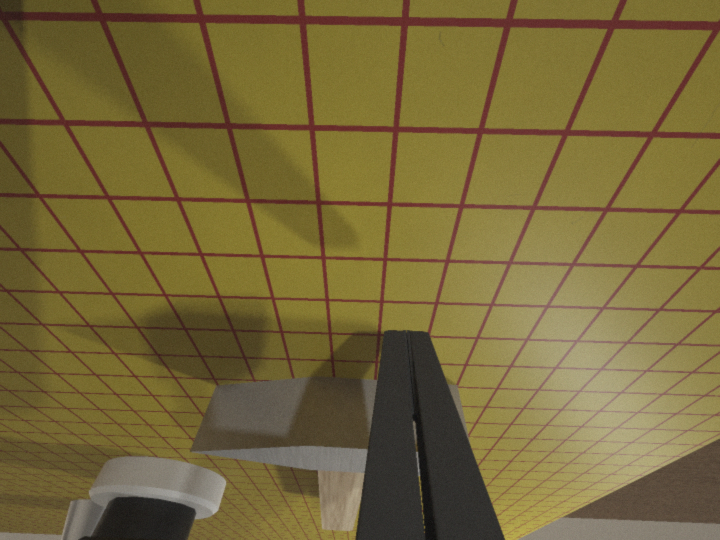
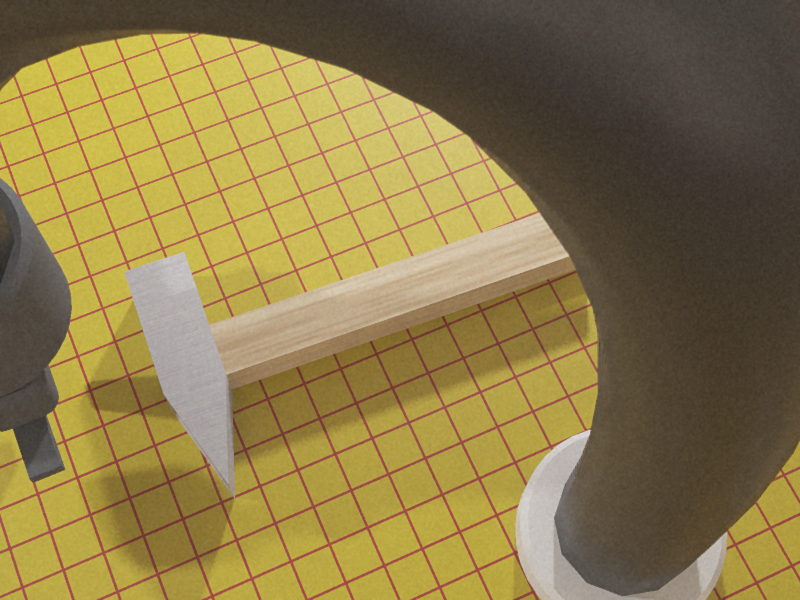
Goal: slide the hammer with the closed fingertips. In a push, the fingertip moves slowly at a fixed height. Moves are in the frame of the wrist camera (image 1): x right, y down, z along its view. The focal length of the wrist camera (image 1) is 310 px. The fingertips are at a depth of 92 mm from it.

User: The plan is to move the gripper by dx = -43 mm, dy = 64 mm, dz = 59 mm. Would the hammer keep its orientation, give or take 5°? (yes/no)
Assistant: no

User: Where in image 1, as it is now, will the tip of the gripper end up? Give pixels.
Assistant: [298, 441]

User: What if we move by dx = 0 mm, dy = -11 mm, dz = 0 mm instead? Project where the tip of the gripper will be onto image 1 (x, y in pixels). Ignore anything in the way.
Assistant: [405, 298]

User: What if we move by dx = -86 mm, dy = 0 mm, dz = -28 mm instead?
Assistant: [9, 362]
